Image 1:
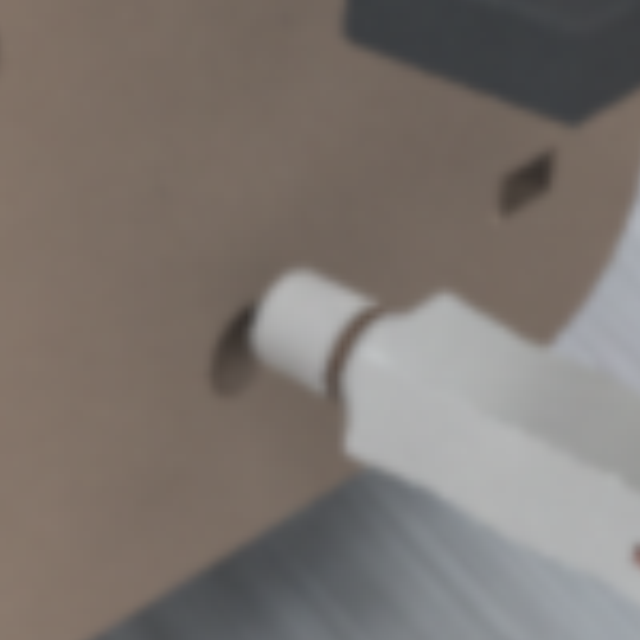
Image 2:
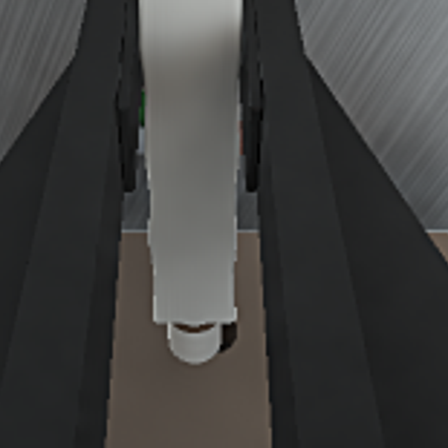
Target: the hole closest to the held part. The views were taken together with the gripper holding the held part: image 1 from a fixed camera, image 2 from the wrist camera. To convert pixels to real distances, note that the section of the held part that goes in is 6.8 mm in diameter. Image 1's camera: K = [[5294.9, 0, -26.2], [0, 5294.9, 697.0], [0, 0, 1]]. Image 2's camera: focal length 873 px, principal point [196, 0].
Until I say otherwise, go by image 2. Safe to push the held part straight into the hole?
No. Shift the held part 2.1 mm right and 2.6 mm to the far side. Then guide it straight in.
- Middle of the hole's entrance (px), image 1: [243, 350]
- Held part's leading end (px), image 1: [284, 315]
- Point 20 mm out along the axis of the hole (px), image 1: [477, 474]
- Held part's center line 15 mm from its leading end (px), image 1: [460, 406]
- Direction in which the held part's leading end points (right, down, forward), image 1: [-0.74, -0.43, 0.51]
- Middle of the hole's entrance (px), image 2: [211, 330]
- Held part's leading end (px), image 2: [194, 340]
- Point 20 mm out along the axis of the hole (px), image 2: [212, 226]
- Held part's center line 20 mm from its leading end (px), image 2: [193, 234]
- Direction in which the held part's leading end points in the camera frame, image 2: [0.01, 0.84, 0.55]
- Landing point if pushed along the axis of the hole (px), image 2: [194, 348]
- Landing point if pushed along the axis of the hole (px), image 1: [266, 306]
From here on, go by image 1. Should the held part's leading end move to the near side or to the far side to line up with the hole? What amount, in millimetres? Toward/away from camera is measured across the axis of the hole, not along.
0.0 mm
